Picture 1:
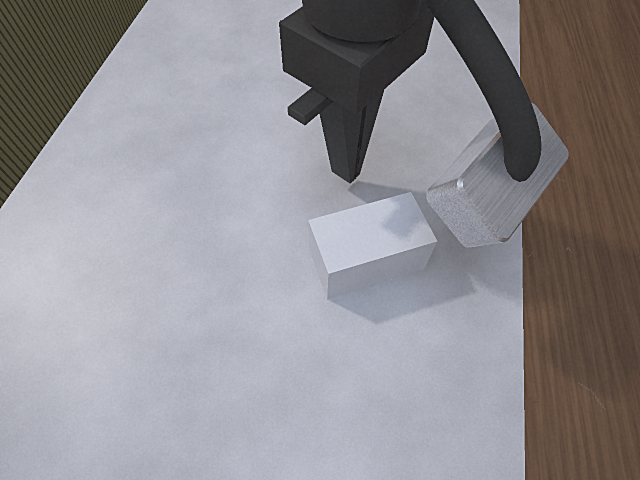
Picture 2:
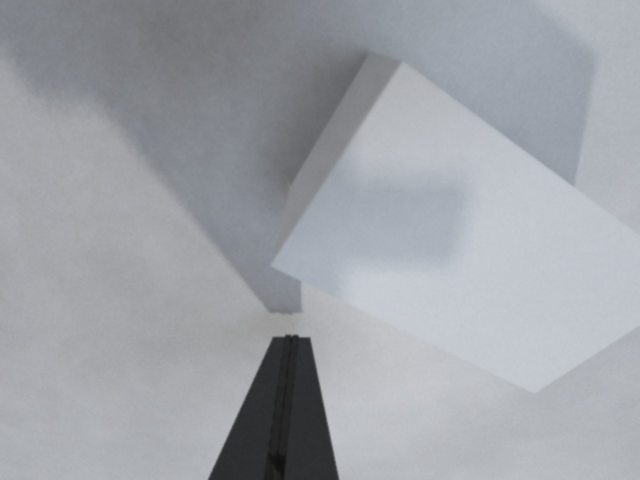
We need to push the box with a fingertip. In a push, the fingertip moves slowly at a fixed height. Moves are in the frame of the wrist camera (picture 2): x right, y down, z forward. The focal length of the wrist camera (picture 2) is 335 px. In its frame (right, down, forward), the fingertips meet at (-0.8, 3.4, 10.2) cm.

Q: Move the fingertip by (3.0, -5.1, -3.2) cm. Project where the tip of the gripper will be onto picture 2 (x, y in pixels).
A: (424, 158)

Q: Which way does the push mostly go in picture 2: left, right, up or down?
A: up

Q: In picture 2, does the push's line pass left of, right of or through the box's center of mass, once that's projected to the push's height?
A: Left of it

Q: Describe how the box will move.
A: It slides, and turns clockwise by about 45° (seen from above).
